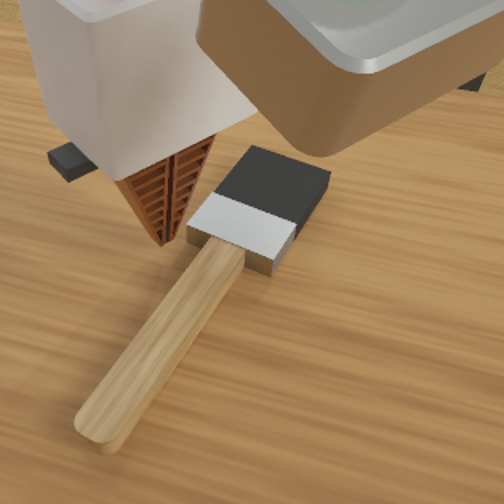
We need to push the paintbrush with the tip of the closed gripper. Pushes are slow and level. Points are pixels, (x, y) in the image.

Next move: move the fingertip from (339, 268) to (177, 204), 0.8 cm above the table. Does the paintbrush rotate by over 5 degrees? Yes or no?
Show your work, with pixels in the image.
In the image, it goes mostly left.
The center of mass is at (226, 253).
The push's line passes above the center of mass.
Pushing left, above the center of mass, turns it counterclockwise.
Answer: Yes
